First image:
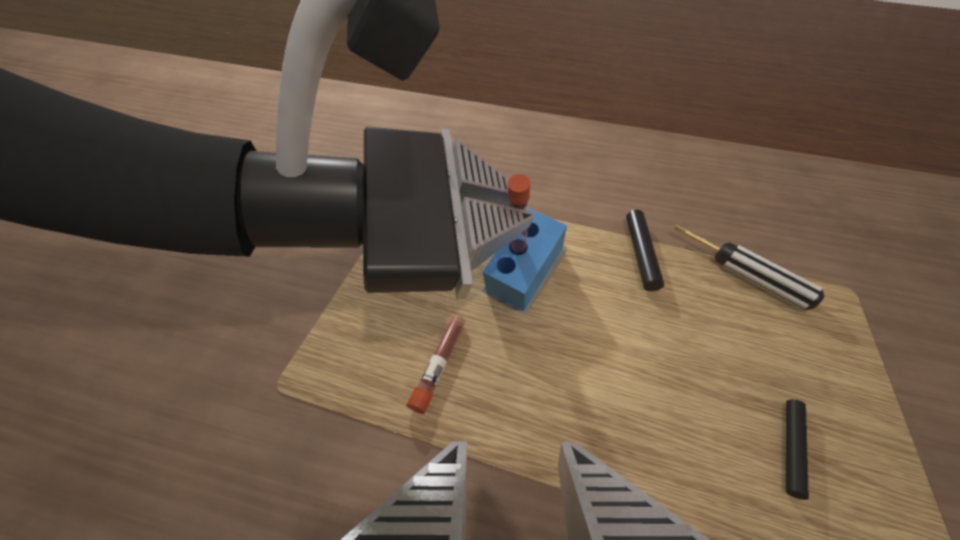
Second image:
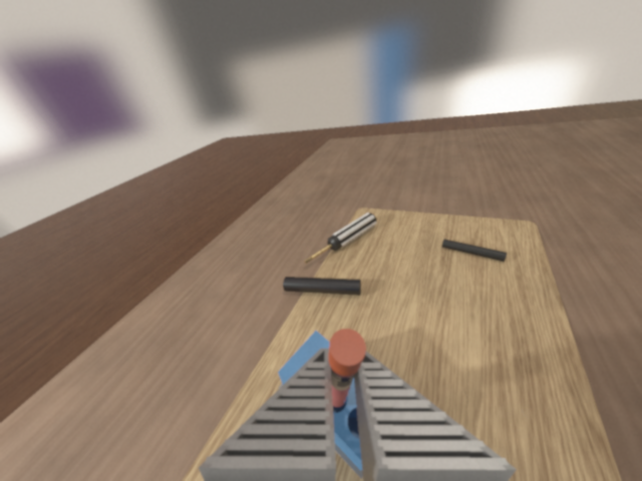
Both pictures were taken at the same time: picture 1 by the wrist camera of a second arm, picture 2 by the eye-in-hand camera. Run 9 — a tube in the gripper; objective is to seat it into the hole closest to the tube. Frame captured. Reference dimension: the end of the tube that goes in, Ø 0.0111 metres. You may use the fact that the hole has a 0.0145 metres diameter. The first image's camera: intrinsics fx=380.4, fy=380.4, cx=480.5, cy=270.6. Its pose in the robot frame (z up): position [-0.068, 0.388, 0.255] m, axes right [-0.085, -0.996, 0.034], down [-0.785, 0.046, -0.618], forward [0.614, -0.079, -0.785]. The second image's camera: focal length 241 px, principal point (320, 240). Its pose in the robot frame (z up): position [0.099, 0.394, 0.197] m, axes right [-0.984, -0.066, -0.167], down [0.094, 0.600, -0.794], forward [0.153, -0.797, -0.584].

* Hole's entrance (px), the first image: (518, 247)
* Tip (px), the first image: (519, 246)
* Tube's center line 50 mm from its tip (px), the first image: (518, 206)
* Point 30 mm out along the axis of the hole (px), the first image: (518, 224)
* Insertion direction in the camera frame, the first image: [0.09, 0.45, 0.89]
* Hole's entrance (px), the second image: (335, 397)
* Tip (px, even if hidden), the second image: (336, 395)
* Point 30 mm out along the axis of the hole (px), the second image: (337, 382)
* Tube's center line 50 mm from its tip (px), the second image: (343, 366)
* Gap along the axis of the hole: 2.4 mm
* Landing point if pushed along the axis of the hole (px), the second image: (336, 396)
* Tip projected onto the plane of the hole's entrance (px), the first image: (519, 247)

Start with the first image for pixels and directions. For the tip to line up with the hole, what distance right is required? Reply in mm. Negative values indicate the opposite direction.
-0.6

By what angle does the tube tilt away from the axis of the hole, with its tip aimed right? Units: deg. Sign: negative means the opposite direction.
0
